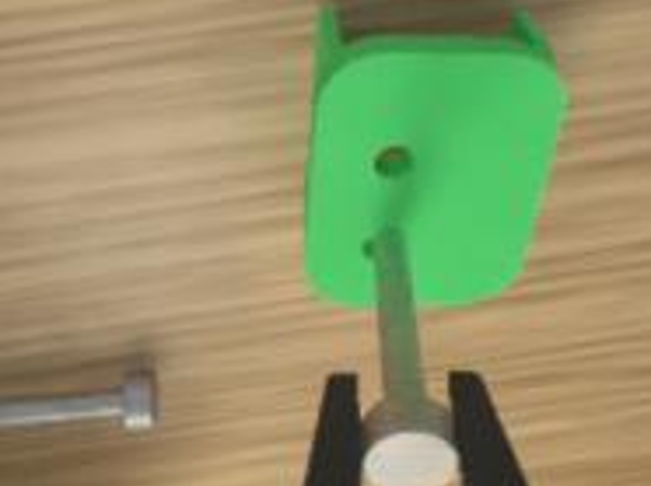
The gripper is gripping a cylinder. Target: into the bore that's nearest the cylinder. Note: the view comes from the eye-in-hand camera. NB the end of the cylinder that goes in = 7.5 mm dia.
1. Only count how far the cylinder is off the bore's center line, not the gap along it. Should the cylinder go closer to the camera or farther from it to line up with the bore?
Farther
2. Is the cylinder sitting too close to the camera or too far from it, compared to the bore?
Too close
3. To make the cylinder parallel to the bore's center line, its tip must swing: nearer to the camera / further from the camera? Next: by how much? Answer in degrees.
6° nearer
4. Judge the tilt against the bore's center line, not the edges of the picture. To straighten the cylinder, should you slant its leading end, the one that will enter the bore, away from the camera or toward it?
toward
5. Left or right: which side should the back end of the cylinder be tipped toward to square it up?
Right
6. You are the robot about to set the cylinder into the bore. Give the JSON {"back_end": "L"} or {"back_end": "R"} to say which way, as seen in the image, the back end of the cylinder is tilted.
{"back_end": "L"}
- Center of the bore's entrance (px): (381, 247)
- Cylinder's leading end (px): (389, 240)
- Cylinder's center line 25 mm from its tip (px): (397, 322)
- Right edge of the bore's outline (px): (399, 243)
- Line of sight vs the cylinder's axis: 38°
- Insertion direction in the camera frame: [-0.10, -0.55, 0.83]
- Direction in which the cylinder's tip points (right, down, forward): [0.00, -0.49, 0.87]
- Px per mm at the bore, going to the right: 4.5
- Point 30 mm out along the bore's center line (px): (404, 353)
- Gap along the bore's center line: 3.3 mm
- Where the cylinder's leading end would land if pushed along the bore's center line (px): (387, 230)
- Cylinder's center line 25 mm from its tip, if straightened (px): (409, 329)
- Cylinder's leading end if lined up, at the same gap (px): (383, 257)
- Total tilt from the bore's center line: 7°
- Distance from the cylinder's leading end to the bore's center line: 5.0 mm
